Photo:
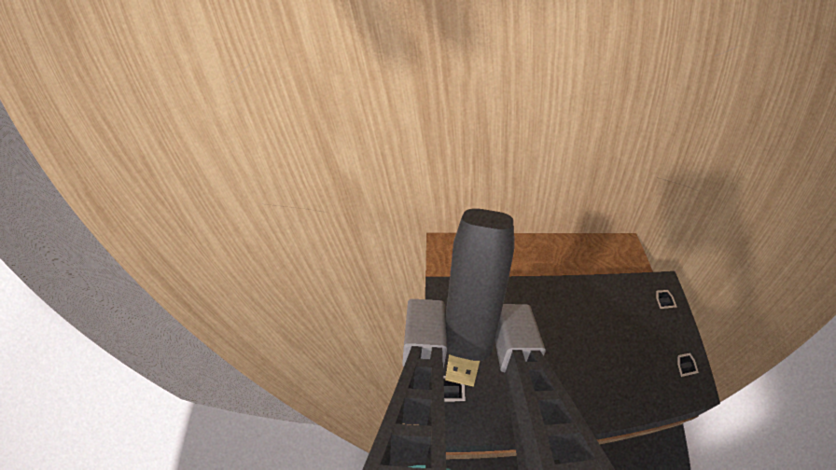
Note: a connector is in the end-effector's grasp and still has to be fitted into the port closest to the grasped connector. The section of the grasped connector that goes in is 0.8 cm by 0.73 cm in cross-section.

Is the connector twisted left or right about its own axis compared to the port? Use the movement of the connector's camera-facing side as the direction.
Left
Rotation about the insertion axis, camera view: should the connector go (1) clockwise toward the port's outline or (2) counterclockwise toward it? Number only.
2
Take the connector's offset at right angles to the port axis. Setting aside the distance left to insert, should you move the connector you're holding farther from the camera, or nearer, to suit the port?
Farther
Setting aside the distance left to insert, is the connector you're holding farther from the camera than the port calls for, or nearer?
Nearer
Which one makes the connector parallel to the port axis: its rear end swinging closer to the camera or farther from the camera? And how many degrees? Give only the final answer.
Closer, 21.0°
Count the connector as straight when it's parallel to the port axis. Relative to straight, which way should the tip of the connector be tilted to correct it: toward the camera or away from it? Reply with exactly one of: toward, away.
away
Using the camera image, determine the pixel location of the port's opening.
[449, 388]
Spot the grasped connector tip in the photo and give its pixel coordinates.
[462, 374]
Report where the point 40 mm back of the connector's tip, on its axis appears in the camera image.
[483, 251]
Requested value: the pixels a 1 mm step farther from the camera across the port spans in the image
2.7
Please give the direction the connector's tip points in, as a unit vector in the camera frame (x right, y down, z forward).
[-0.02, 0.89, 0.45]
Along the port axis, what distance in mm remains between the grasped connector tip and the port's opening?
21.7 mm
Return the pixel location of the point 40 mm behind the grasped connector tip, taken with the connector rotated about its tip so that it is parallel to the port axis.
[479, 301]
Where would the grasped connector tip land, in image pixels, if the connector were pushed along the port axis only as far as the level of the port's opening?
[456, 395]
